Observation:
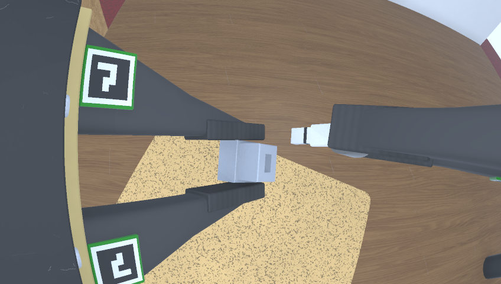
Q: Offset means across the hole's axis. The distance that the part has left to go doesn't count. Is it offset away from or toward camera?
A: Away
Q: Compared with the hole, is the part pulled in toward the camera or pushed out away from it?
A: Pushed out
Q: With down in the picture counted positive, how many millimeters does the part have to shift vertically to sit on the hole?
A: 12.3 mm
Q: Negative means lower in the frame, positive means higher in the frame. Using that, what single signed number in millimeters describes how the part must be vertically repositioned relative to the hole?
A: -12.3 mm
